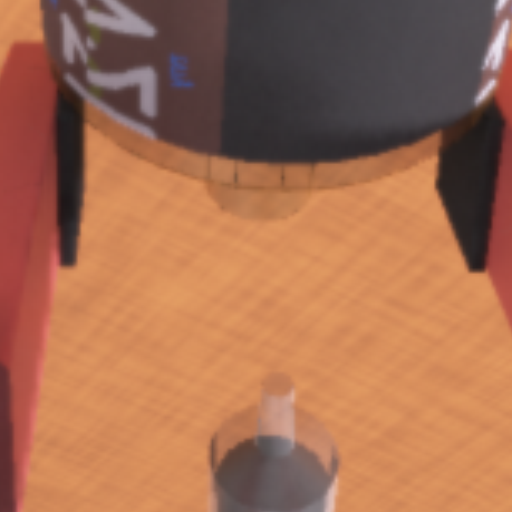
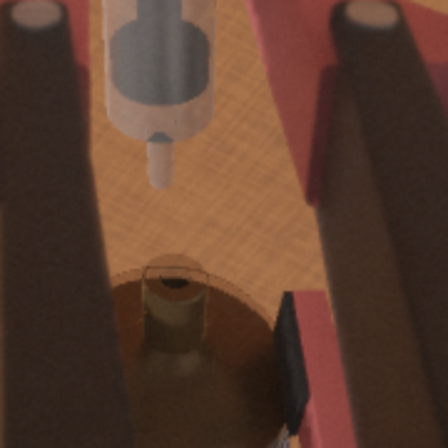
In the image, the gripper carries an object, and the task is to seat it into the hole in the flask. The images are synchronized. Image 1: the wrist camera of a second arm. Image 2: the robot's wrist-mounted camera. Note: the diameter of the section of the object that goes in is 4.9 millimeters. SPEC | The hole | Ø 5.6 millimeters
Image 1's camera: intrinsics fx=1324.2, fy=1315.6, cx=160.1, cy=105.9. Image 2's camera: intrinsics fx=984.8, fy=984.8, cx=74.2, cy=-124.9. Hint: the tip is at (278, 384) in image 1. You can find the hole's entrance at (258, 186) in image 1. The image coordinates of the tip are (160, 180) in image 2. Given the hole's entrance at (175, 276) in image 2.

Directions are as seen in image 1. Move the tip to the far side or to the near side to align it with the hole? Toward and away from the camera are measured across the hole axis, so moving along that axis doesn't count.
Far side
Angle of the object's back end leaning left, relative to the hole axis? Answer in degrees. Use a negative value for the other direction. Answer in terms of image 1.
-1.6
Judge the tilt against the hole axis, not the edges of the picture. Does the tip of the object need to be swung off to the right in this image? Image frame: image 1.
Yes.
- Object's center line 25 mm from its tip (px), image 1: (271, 497)
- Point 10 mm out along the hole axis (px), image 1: (253, 246)
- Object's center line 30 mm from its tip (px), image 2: (159, 29)
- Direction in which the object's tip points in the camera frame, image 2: [0.04, 0.91, 0.42]
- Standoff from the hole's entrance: 28.5 mm
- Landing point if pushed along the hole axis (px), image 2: (157, 304)
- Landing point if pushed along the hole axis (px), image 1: (295, 225)
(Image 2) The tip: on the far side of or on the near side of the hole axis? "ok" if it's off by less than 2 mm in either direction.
Near side
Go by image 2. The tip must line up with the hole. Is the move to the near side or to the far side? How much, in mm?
Far side, 6.7 mm
